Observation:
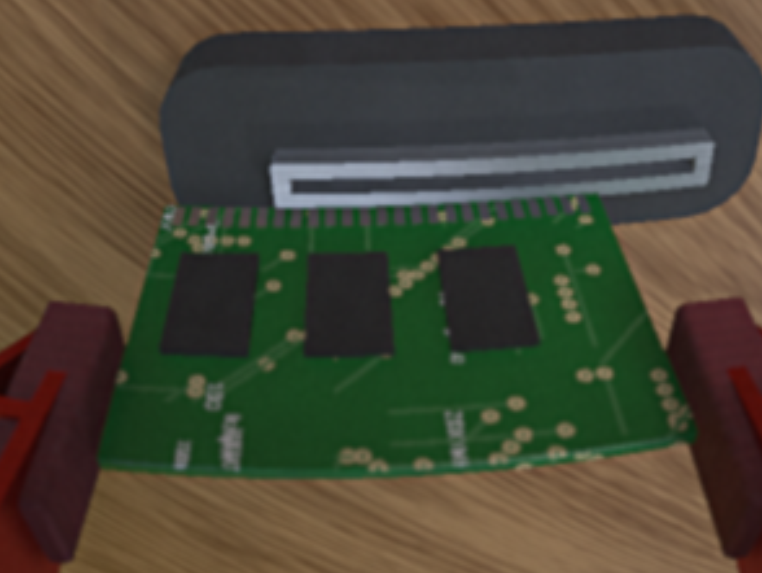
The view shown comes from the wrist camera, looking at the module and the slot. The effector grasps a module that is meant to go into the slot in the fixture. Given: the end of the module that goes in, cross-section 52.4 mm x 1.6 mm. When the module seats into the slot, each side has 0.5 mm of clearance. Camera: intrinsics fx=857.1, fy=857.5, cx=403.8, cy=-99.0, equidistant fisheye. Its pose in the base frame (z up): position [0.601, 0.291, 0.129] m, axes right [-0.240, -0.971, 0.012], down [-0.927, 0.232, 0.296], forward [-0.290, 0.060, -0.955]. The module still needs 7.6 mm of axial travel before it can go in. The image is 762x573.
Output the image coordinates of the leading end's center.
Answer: [382, 209]
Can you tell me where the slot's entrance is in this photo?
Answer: [497, 180]
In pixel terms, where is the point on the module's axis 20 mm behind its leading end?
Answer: [390, 326]
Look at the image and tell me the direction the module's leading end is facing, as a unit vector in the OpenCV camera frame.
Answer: [-0.06, -0.29, 0.95]
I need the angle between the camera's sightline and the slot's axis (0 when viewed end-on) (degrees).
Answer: 37
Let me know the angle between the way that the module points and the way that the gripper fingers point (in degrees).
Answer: 3
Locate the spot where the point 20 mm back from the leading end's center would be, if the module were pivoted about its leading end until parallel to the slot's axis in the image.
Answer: [381, 327]
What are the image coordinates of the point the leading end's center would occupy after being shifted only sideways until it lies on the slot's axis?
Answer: [504, 217]
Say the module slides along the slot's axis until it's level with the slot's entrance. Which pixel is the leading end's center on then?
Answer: [383, 173]
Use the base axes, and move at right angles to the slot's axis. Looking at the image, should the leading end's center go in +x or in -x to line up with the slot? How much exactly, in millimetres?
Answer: 5 mm -x
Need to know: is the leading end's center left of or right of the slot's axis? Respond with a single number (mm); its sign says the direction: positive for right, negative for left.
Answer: -14
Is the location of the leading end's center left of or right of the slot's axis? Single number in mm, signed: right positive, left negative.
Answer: -14
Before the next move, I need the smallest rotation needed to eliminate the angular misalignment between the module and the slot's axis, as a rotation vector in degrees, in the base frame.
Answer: [-3, 1, 0]
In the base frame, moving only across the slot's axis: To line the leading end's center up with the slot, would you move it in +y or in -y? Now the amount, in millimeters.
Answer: 14 mm -y
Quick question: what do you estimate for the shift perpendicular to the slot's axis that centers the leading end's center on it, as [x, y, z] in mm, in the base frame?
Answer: [-5.0, -13.8, 0.0]
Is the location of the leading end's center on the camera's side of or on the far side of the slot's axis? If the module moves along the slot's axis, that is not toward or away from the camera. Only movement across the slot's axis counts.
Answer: Camera's side
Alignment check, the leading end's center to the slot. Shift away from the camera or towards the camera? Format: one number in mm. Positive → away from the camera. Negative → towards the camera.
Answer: 3
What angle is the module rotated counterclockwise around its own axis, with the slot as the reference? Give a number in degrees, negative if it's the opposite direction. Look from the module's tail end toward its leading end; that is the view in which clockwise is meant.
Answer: -2
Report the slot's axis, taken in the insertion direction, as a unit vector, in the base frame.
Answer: [0.00, 0.00, -1.00]
